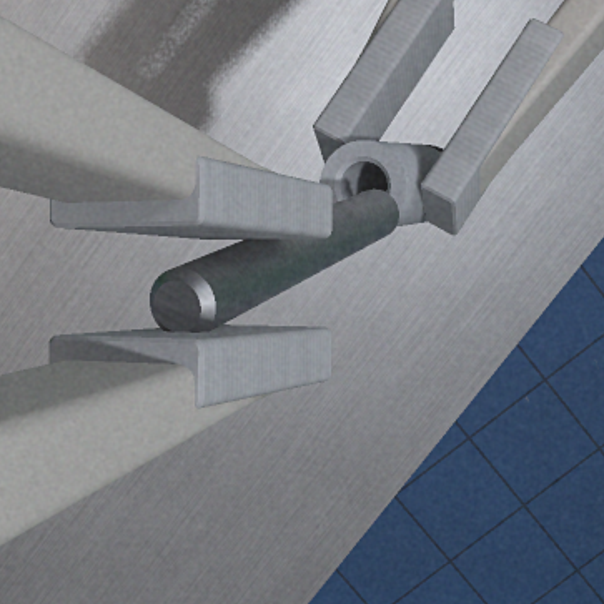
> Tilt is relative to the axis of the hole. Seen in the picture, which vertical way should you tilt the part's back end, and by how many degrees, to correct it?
Up, 6°

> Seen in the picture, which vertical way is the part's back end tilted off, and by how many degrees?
Down, 6°

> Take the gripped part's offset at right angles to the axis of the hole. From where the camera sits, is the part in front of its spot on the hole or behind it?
in front

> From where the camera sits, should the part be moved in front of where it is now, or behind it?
behind

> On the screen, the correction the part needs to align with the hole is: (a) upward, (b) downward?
(a) upward

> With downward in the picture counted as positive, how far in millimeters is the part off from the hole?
+5.3 mm

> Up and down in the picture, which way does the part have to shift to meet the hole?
Up
